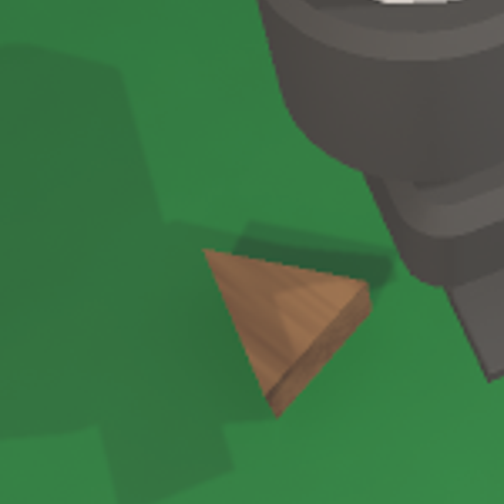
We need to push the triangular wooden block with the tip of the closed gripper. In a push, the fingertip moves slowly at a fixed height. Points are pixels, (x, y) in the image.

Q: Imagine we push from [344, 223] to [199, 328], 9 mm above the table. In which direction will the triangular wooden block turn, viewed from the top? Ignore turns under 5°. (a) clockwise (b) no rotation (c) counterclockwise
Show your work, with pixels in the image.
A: In the image, it goes mostly left.
The center of mass is at [283, 320].
The push's line passes above the center of mass.
Pushing left, above the center of mass, turns it counterclockwise.
Answer: c
